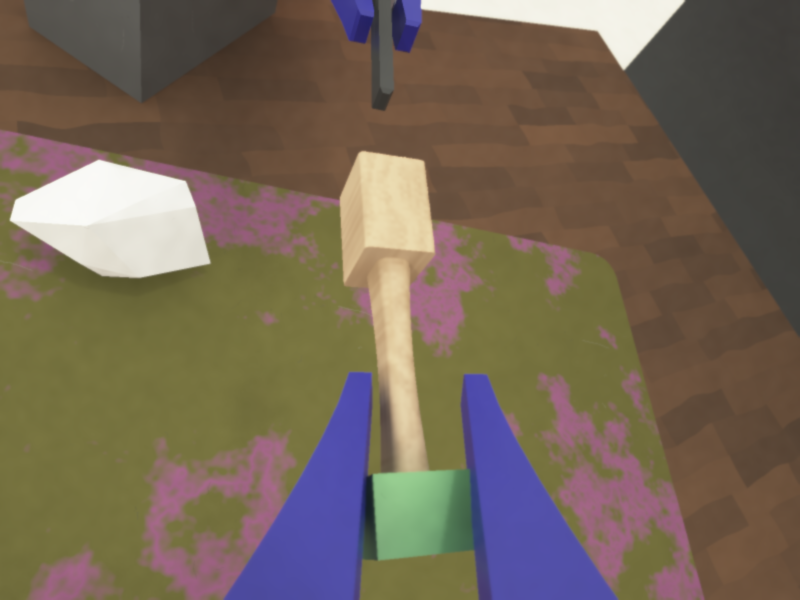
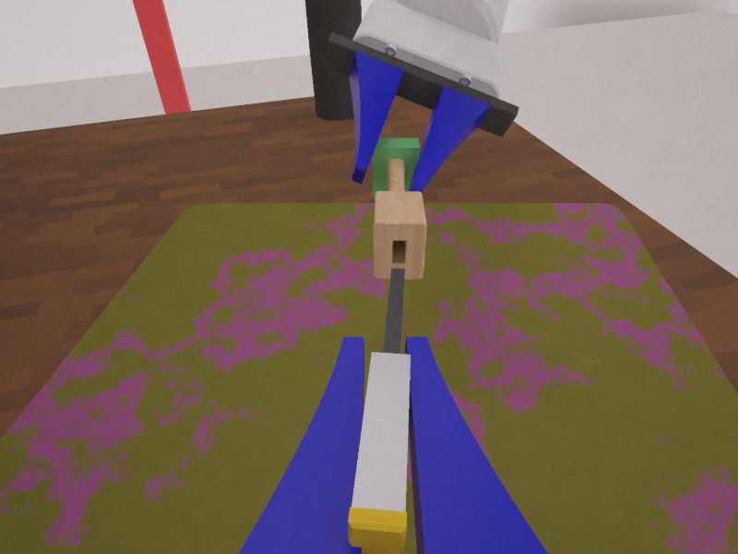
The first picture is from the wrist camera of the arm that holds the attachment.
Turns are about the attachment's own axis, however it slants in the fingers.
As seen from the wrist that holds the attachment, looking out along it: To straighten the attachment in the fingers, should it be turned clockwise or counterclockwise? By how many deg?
counterclockwise, 19°
